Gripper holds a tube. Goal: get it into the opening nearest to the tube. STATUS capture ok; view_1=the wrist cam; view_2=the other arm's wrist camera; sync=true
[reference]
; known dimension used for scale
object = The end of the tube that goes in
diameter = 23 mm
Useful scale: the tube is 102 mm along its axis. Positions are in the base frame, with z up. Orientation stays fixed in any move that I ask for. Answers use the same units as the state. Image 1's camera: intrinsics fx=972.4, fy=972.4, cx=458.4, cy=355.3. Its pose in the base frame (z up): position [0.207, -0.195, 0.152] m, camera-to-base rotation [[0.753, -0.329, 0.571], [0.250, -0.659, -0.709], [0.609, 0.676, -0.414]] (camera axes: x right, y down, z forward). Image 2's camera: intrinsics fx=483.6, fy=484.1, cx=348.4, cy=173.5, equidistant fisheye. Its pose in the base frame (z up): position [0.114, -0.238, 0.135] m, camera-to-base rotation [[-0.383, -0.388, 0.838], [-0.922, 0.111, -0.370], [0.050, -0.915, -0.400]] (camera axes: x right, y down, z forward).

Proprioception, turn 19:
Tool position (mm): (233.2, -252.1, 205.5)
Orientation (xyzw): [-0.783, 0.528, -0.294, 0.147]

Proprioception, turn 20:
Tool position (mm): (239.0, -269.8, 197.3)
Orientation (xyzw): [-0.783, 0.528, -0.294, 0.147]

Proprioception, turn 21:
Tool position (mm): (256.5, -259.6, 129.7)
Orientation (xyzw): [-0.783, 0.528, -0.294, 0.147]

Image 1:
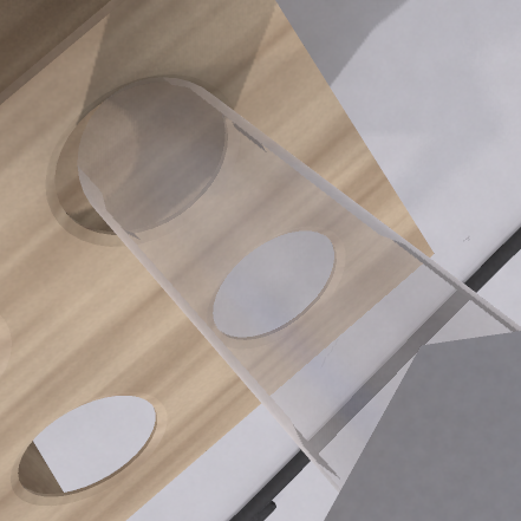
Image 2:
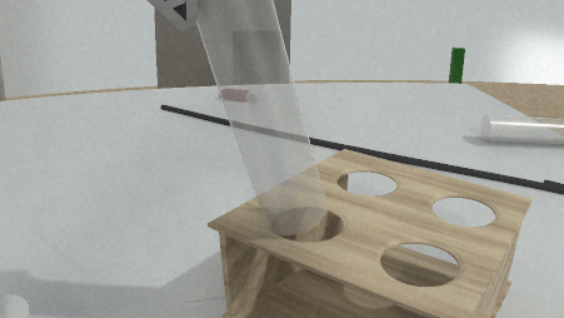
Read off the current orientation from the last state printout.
[-0.783, 0.528, -0.294, 0.147]
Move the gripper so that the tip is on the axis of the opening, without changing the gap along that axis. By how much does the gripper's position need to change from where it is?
(0.2, -4.1, 0.0)
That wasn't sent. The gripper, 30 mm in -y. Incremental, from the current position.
(0.0, -30.0, 0.0)
